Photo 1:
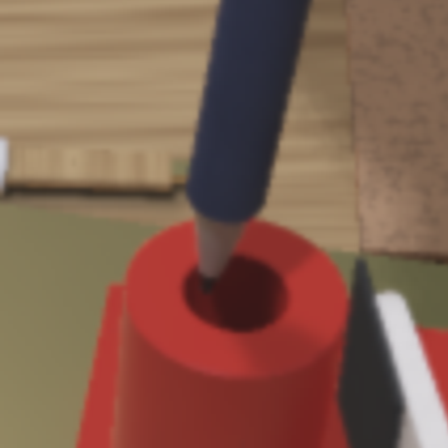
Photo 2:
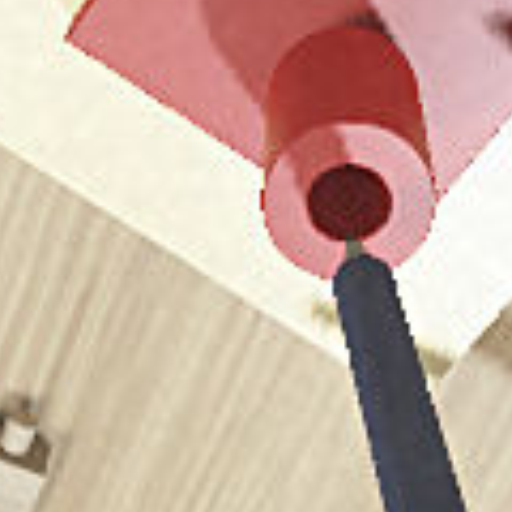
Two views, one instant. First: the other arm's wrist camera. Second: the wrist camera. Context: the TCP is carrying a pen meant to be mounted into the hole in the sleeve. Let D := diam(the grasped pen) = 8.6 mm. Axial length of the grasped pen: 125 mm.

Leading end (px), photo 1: [205, 291]
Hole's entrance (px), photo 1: [236, 291]
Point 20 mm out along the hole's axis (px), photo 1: [254, 157]
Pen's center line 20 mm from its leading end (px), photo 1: [231, 165]
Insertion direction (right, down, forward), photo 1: [0.00, 0.72, 0.70]
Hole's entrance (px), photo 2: [349, 203]
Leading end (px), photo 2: [350, 237]
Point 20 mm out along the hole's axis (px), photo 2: [352, 261]
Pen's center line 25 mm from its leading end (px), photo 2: [371, 312]
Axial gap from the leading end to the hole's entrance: 2 mm
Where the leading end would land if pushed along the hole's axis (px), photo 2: [350, 231]
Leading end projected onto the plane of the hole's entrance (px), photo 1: [204, 304]
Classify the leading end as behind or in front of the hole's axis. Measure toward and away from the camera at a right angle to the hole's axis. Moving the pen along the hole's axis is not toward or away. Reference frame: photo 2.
Behind
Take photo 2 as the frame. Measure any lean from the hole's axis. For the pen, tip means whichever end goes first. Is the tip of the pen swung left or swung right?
It's swung left.
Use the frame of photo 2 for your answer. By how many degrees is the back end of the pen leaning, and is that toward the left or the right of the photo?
5°, toward the right.
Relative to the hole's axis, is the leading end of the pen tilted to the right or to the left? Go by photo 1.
Left
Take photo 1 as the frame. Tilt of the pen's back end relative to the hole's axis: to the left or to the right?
Right
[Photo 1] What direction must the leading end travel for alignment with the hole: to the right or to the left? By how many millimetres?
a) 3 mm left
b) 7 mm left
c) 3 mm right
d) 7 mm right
c
